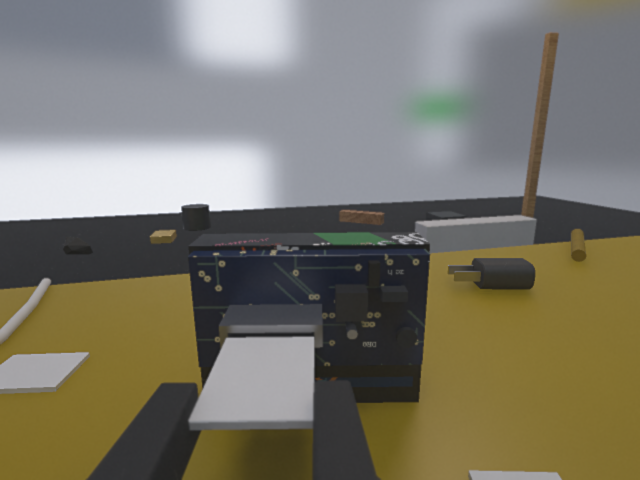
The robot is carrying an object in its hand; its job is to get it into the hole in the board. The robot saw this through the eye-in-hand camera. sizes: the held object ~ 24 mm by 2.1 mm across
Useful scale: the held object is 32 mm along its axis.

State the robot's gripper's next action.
It's lined up and straight, so guide it straight in.
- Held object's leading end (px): (270, 340)
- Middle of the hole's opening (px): (271, 336)
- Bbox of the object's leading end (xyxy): [226, 336, 314, 344]
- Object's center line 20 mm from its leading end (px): (260, 386)
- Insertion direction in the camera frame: [-0.01, -0.25, 0.97]
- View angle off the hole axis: 29.7°
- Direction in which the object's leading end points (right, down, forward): [-0.01, -0.25, 0.97]
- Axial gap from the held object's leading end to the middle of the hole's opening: 2.1 mm
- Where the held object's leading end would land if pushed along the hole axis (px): (271, 336)
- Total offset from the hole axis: 0.1 mm
